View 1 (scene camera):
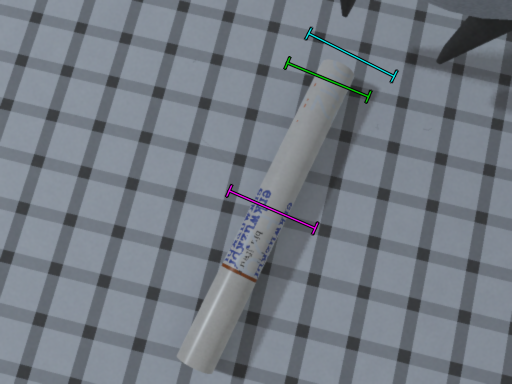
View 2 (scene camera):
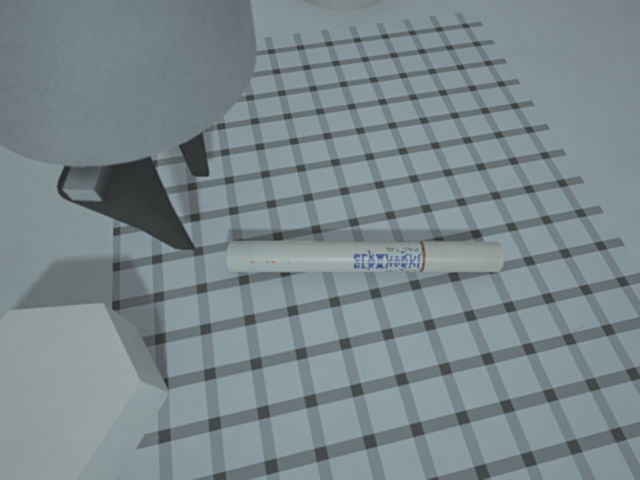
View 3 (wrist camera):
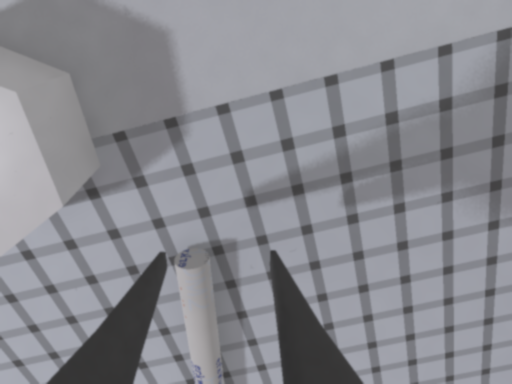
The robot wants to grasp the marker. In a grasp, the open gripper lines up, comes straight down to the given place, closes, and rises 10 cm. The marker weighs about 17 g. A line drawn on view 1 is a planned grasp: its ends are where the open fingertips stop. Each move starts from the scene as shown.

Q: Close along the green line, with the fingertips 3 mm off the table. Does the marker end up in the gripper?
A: Yes.

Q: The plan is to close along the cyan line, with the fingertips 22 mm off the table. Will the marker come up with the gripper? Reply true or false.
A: false
